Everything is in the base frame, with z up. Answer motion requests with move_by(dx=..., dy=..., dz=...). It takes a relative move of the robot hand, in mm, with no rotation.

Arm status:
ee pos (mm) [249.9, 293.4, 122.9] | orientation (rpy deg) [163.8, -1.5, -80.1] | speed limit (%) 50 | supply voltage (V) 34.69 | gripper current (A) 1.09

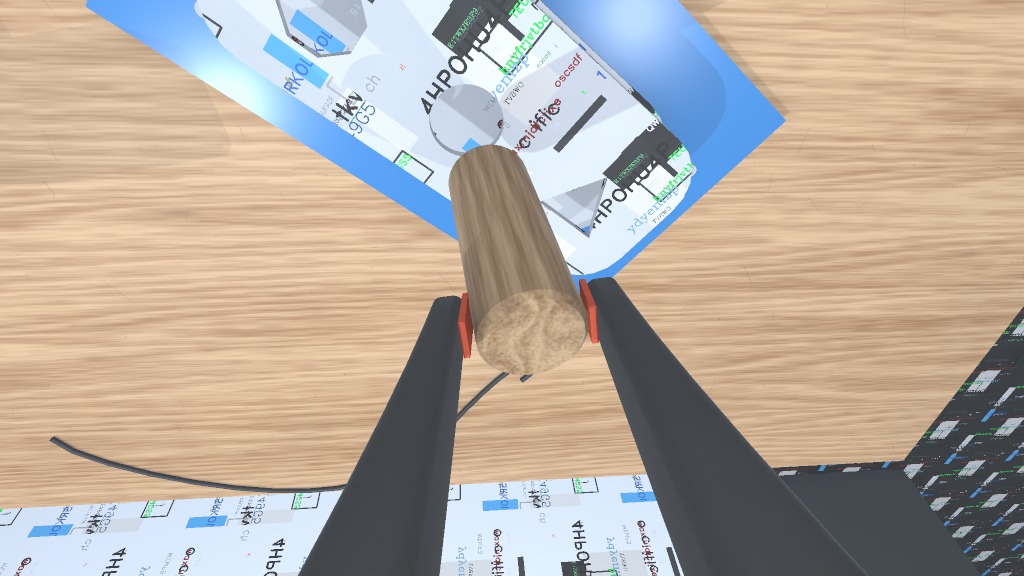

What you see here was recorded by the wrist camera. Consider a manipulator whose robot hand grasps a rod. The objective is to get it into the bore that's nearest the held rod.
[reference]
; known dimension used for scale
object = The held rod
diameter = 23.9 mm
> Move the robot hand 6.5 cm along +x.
move_by(dx=65.0, dy=0.0, dz=0.0)
